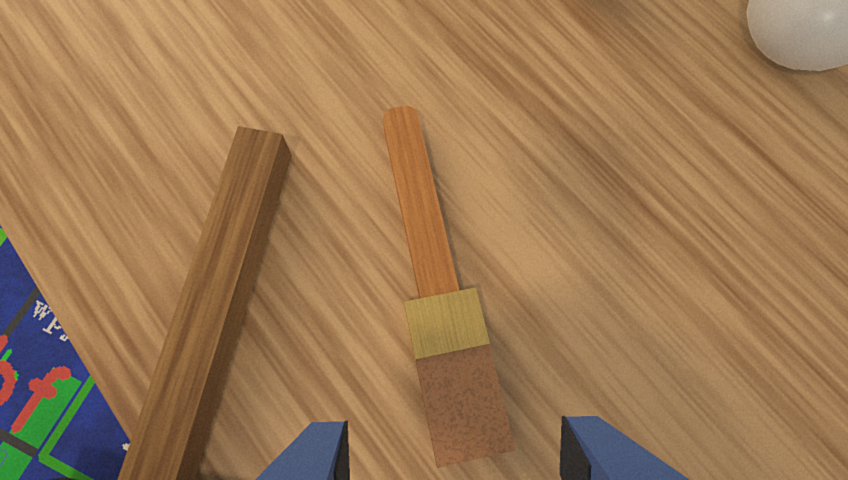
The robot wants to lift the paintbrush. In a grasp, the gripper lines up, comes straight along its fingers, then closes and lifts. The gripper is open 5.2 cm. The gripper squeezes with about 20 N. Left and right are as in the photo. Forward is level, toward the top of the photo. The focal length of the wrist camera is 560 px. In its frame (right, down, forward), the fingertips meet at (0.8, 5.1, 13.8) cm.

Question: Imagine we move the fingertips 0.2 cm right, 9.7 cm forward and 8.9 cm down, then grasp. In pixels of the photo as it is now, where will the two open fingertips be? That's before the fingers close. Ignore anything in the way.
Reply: (383, 215) and (498, 213)

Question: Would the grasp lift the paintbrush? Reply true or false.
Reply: false
